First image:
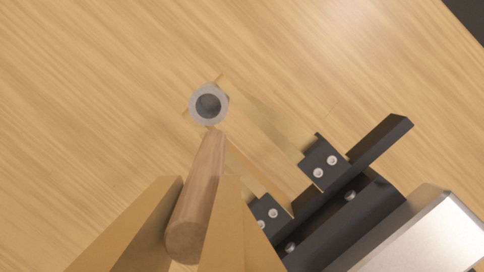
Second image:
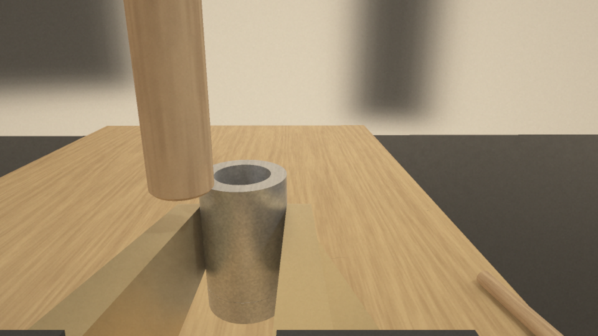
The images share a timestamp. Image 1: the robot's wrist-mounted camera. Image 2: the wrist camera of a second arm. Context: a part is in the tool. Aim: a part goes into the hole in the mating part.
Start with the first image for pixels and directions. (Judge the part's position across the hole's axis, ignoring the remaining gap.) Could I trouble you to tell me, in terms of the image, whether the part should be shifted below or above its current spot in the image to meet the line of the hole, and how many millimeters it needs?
Above, 14.5 mm
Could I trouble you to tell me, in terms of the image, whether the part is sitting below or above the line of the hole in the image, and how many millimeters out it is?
Below, 14.5 mm
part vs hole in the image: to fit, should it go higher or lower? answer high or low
high
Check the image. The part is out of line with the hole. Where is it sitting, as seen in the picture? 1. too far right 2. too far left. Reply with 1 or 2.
1
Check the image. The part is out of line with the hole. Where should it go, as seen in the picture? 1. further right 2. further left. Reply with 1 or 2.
2
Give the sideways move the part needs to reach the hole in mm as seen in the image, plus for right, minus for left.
-2.8 mm
